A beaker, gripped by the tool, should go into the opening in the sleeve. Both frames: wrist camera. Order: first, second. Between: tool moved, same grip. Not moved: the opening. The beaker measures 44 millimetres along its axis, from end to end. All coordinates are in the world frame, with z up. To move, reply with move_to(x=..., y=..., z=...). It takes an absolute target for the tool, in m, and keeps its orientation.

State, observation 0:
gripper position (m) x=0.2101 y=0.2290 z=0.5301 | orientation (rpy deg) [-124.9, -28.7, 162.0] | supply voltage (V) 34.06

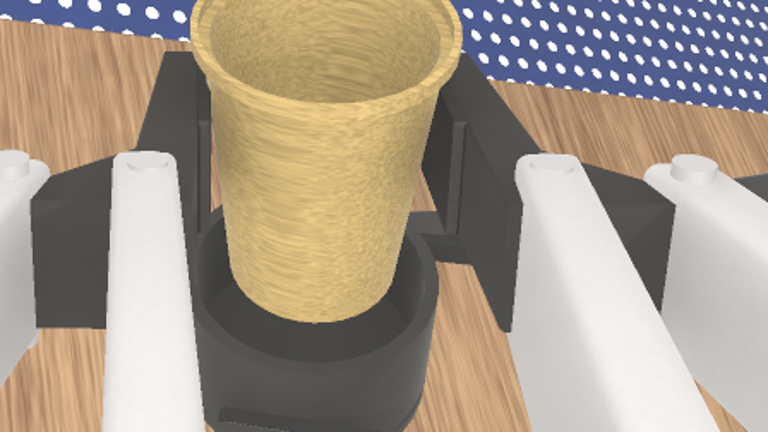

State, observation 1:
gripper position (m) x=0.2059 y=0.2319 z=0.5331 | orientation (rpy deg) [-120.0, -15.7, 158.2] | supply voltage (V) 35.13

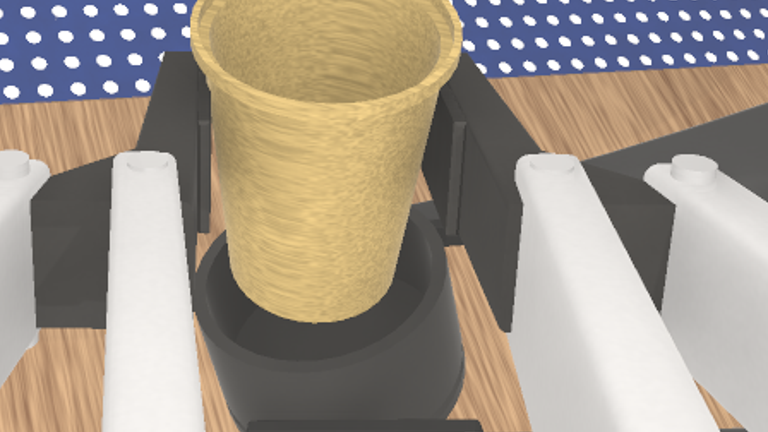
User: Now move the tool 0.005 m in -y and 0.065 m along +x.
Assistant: move_to(x=0.2709, y=0.2269, z=0.5331)
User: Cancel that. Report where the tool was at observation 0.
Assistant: x=0.2101 y=0.2290 z=0.5301
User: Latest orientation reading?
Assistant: [-120.0, -15.7, 158.2]
